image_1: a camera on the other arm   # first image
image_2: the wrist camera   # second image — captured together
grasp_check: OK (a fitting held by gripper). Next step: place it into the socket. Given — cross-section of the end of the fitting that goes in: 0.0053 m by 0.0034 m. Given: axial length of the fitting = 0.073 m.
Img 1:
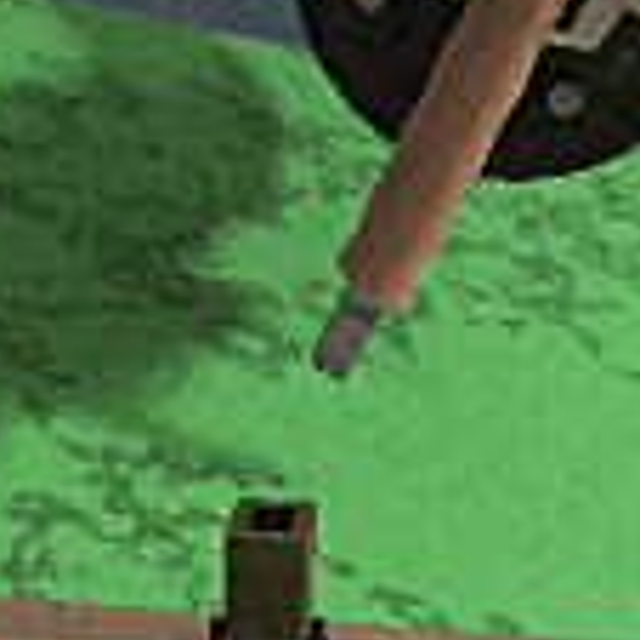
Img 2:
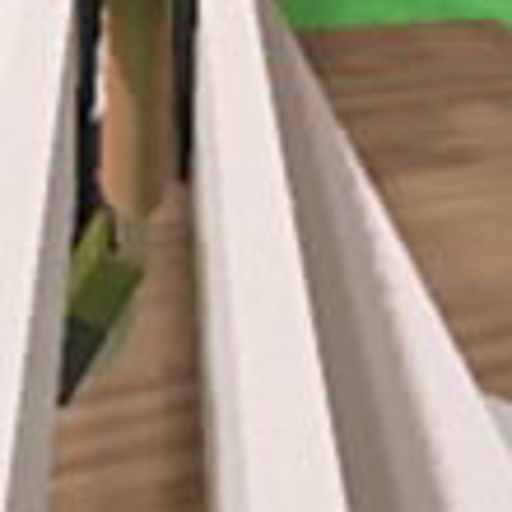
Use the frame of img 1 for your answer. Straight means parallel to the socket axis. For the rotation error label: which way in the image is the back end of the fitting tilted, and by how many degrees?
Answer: Right, 26°
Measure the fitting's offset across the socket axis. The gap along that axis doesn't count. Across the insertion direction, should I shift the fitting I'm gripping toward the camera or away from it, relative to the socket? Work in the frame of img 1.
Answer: I should shift it toward the camera.
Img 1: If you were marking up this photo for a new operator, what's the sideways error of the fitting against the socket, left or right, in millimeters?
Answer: Right, 4.9 mm
